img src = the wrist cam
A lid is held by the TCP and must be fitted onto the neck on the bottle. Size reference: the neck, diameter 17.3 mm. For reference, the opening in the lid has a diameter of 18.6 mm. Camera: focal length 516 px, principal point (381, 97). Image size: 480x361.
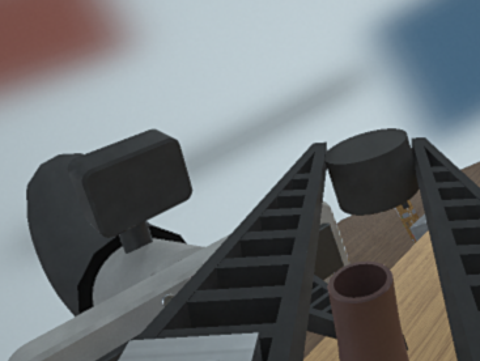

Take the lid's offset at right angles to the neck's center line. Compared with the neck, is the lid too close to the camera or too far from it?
Too far

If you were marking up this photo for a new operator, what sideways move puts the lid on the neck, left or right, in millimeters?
Left, 8.7 mm

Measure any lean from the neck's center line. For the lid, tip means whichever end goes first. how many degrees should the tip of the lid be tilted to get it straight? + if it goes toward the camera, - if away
-3°

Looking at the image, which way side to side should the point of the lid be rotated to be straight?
Left

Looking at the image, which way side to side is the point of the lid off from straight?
Right

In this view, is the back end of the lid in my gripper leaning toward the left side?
Yes
